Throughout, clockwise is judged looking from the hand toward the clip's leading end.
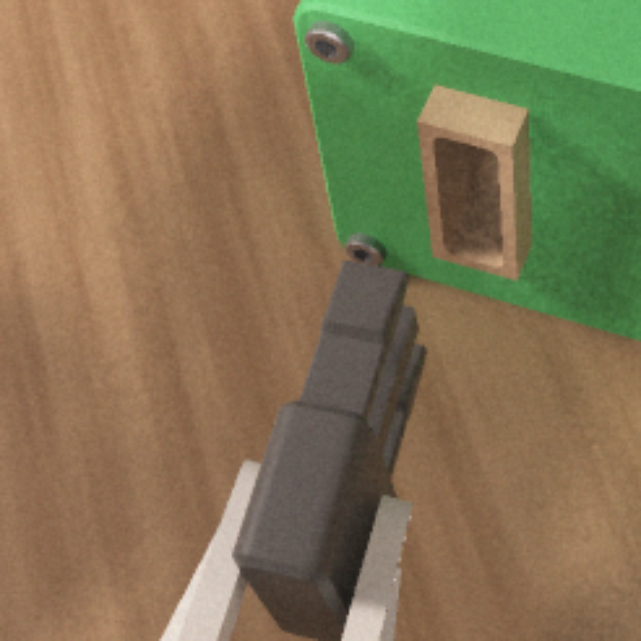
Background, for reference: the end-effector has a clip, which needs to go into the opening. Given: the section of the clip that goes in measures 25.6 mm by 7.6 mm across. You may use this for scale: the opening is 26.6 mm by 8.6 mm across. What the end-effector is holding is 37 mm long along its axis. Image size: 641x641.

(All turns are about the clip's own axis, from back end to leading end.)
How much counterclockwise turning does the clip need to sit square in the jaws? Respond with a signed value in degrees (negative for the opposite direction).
-10
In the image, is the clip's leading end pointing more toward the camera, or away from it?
away
